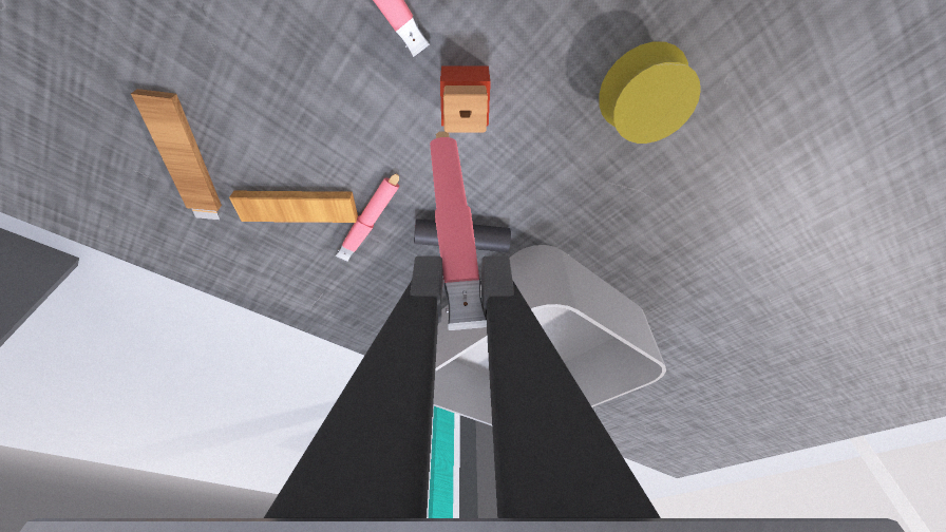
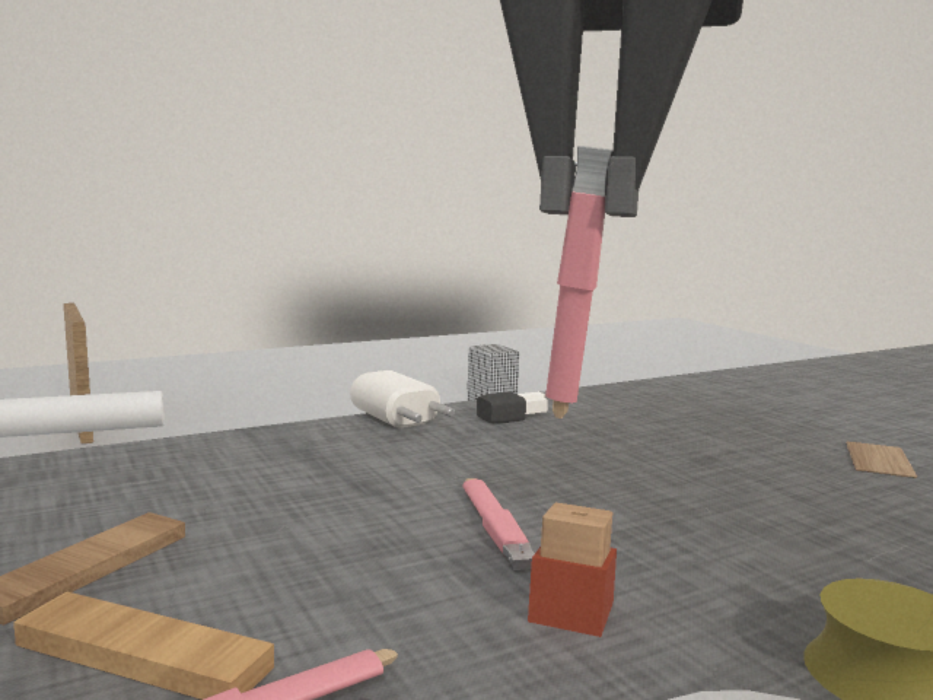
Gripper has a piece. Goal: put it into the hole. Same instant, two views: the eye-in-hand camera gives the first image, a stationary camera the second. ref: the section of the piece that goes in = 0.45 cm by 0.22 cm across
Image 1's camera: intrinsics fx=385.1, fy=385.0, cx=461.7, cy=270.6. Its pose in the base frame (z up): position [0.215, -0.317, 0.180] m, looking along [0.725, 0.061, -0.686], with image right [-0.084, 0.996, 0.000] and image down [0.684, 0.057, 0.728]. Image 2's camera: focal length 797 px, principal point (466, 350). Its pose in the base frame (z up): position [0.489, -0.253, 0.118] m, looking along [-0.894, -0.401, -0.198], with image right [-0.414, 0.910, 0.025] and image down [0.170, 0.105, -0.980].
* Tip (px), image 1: (441, 132)
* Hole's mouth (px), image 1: (465, 114)
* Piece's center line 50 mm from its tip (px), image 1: (456, 243)
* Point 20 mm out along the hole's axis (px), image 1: (465, 133)
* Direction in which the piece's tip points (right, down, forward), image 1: [-0.11, -0.81, 0.58]
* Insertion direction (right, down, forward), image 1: [0.00, -0.66, 0.75]
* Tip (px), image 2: (558, 417)
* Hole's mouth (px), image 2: (578, 513)
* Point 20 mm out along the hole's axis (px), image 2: (583, 443)
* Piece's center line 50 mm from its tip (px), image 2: (582, 244)
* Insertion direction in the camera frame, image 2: [-0.06, 0.99, 0.11]
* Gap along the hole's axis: 26.0 mm
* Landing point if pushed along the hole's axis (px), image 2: (552, 506)
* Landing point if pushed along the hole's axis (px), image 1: (444, 106)
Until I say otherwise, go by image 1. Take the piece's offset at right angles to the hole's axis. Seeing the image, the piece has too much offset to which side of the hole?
The left
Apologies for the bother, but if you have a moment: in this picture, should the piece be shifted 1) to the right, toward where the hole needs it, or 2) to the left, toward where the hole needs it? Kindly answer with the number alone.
1
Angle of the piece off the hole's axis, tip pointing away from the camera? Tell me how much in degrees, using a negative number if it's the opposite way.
-12
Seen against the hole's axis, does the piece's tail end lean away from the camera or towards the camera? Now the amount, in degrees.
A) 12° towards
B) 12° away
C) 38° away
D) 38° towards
B
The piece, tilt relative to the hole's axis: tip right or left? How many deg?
Left, 7°
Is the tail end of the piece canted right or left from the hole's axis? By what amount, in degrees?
Right, 7°
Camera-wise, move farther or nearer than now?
Farther
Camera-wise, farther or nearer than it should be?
Nearer
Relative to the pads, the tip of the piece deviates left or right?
Left
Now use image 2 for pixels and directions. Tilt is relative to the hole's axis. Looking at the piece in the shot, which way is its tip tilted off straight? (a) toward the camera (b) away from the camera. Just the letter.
b
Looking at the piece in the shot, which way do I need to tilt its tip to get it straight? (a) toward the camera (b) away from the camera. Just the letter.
a
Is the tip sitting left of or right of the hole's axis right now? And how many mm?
Left, 7.5 mm
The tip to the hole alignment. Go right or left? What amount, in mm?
Right, 7.5 mm
